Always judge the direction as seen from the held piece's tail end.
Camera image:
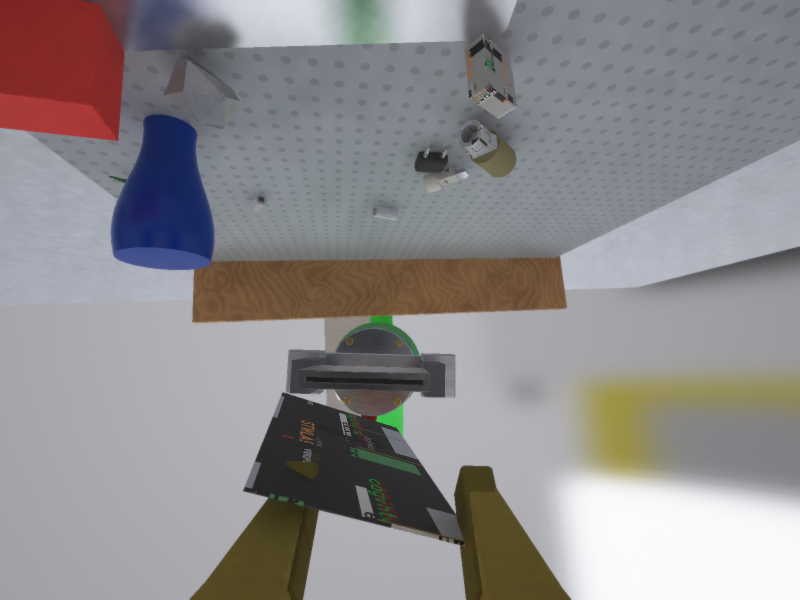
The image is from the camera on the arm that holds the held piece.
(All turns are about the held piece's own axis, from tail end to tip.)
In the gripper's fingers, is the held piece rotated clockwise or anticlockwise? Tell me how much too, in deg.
19° clockwise
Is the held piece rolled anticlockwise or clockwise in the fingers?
clockwise
